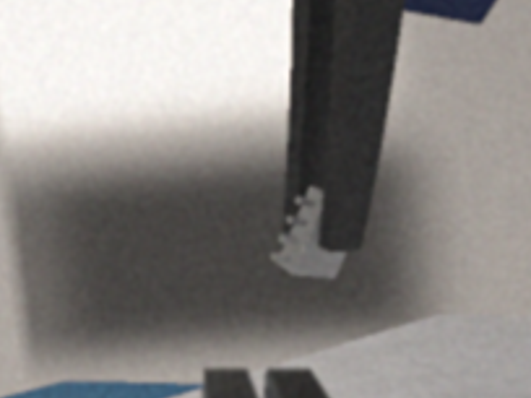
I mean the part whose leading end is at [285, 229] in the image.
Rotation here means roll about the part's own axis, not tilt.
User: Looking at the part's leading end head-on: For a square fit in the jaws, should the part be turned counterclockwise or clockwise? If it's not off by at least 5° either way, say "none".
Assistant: Counterclockwise
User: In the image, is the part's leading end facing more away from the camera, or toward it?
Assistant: Toward
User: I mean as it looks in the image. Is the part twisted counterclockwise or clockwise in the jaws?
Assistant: Clockwise
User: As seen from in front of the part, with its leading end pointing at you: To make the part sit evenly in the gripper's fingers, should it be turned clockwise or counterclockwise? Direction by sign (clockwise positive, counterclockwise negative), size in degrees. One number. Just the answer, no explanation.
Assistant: -13.2
